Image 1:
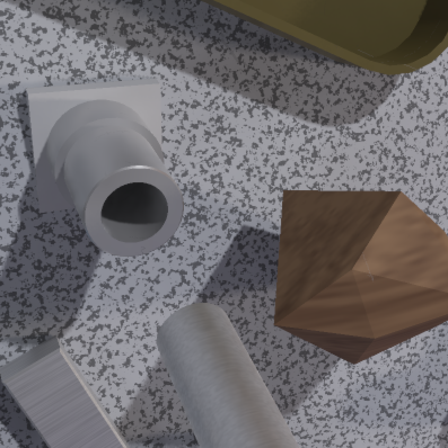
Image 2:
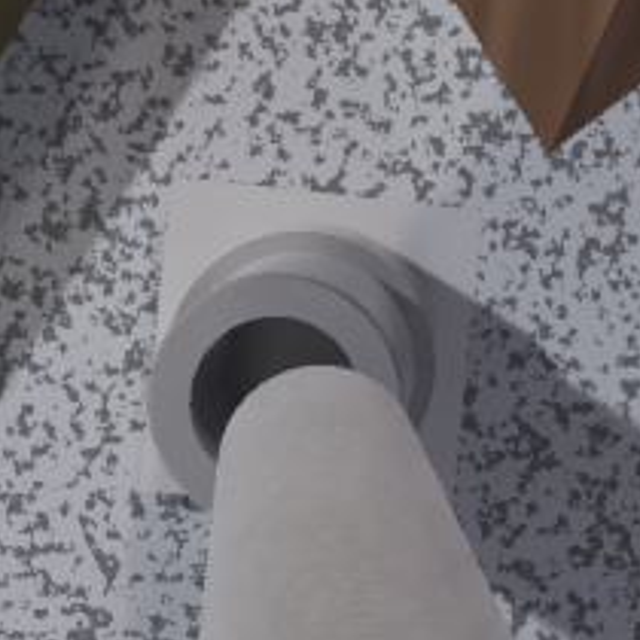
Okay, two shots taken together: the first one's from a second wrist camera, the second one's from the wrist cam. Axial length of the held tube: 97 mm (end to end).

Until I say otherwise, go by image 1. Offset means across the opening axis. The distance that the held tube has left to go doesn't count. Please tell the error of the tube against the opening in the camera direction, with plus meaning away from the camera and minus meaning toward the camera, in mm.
+6.6 mm
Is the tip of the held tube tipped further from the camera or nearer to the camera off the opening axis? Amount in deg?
nearer, 6°
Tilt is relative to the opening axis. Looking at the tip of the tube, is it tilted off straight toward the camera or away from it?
Toward
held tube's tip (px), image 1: (193, 333)
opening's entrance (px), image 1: (135, 212)
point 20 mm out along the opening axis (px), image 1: (157, 254)
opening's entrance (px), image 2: (275, 401)
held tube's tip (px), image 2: (319, 466)
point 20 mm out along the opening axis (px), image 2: (250, 436)
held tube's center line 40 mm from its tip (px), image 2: (340, 587)
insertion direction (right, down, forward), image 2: [-0.04, 0.01, 1.00]
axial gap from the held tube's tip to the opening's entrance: 39.6 mm
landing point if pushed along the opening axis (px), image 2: (354, 391)
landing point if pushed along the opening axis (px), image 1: (143, 238)
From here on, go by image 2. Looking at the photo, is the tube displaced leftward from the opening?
No
